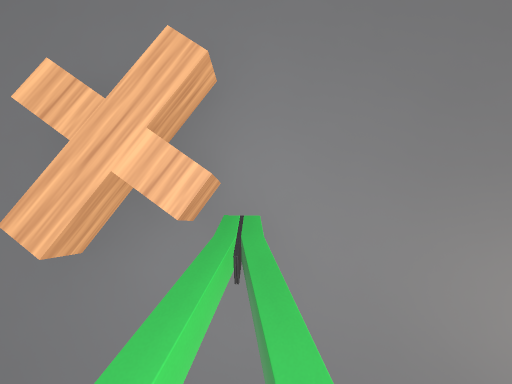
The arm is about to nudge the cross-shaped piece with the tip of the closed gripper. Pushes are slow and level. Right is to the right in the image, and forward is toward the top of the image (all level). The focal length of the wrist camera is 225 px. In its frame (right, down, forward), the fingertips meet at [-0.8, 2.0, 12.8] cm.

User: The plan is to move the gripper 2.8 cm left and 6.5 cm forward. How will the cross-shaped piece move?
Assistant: It slides, and turns counterclockwise by about 35° (seen from above).
